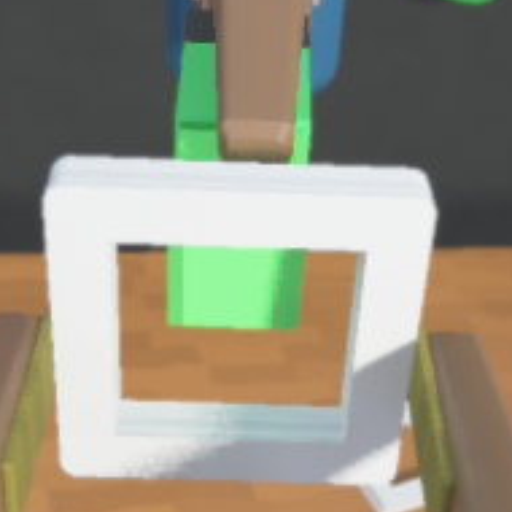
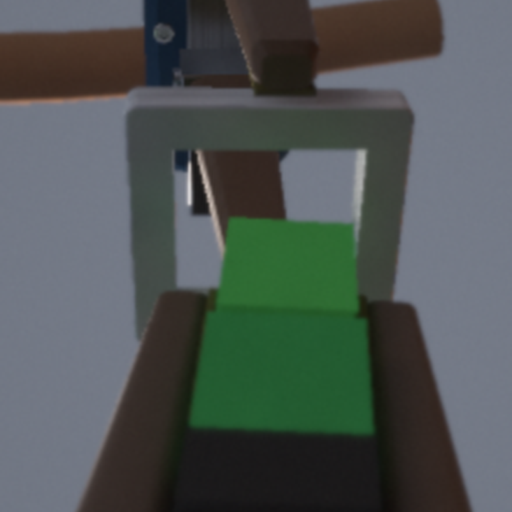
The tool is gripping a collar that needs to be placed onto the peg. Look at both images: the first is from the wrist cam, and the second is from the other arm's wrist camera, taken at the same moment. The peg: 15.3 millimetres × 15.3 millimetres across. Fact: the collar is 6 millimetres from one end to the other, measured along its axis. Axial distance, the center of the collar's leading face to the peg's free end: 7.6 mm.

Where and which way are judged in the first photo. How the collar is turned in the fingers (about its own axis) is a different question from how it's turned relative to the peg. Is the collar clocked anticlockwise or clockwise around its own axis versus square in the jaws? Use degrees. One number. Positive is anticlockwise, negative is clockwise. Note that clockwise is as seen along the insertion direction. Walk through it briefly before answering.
Across its leading end, its midline runs from [61, 308] to [406, 320]
Square in the fingers, that would run from [61, 308] to [406, 319]
So it's rolled about 0°
=> 0
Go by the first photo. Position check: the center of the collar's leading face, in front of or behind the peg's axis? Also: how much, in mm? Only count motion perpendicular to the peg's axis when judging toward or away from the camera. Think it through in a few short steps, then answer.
The first photo: leading end at [234, 314], peg at [235, 288]
The second photo: leading end at [268, 233], peg at [289, 264]
Let g be the gap along the axis, d the offset away from the first photo's camera, and s the offset to the right in the first photo
s ≈ 0.1 mm
In the first photo it looks 2.7 mm out along the axis: 0.66 g + 0.75 d = 2.7
In the second photo it looks -3.1 mm across the axis (right is positive): 1.0 d = -3.1
Solving: g = 7.6 mm, d = -3.1 mm
=> in front, 3.1 mm
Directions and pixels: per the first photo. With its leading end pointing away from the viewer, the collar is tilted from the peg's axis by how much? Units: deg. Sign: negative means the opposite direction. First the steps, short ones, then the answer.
If it were straight, the collar would be seen about 43° from end-on
It's seen about 36° from end-on
Its rear end leans 43 - 36 = 7° toward the viewer, so its leading end points away from the viewer
=> +7
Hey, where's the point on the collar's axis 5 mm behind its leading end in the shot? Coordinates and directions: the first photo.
[234, 342]
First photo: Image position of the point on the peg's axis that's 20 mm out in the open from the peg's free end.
[229, 421]
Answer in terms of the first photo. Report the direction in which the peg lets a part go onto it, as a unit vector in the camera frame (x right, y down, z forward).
[0.02, -0.65, 0.76]
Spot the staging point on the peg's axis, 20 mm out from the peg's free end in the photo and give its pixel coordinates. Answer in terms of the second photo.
[293, 189]
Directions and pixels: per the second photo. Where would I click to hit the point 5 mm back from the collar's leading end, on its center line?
[265, 215]
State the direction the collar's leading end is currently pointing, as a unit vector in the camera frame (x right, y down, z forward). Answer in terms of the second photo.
[0.11, 0.53, -0.84]
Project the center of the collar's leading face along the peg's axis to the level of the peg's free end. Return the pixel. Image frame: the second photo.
[265, 263]
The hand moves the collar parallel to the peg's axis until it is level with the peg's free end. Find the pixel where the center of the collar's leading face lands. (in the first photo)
[236, 268]
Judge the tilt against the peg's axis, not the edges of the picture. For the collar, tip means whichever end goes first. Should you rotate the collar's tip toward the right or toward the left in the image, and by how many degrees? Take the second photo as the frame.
Toward the left, 7°
